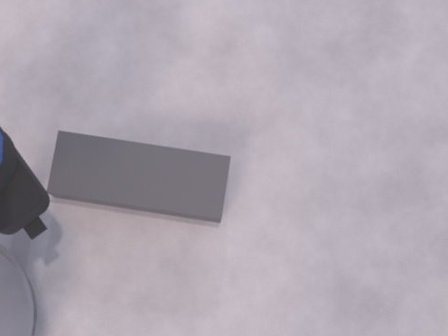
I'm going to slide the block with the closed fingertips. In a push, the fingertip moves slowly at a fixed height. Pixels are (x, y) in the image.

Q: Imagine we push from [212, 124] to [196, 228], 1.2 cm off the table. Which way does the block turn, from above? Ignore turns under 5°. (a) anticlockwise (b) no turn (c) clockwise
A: c

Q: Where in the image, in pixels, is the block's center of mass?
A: [140, 177]

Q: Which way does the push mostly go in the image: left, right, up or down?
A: down
